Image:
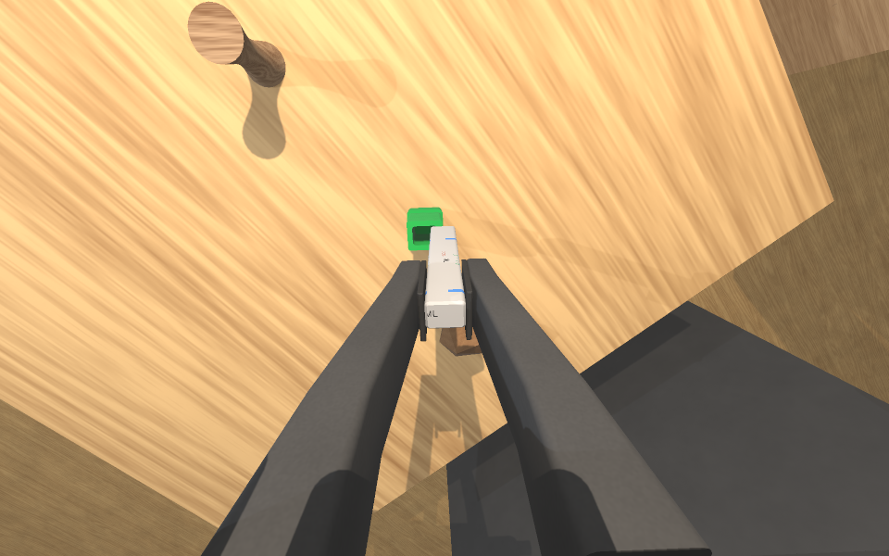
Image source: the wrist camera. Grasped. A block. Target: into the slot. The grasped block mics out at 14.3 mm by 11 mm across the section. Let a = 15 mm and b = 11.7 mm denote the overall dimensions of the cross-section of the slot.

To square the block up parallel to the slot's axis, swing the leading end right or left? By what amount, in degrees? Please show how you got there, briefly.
Leading end at (443, 234)
50 mm back along its center line: (444, 270)
If it were straight, that would be at (448, 257)
The difference has a component of 4.0 px left
At about 2.23 px/mm, that's 4.0 / 2.23 = 1.8 mm
Its rear end leans asin(1.8 / 50) = 2° that way, so its leading end points right
So: Left, 2°
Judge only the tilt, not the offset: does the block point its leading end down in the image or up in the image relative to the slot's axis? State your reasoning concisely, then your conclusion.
Leading end at (443, 234)
50 mm back along its center line: (444, 270)
If it were straight, that would be at (448, 257)
The difference has a component of 13.2 px down in the image
At about 2.14 px/mm, that's 13.2 / 2.14 = 6.2 mm
Its rear end leans asin(6.2 / 50) = 7° that way, so its leading end points up in the image
So: Up
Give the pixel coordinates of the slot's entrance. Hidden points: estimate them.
(424, 235)
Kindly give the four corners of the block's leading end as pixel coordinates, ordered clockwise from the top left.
(432, 227), (453, 226), (453, 241), (432, 242)
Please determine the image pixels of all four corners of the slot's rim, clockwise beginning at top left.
(411, 226), (436, 225), (437, 244), (413, 245)
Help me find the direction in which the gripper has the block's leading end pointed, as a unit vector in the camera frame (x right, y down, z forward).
[-0.02, -0.43, 0.90]
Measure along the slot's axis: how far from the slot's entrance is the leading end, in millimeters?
Hard to tell when looking along the axis: probably 0 to 11 mm. A look from the side would help.
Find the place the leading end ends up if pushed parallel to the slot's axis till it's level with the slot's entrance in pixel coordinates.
(442, 233)
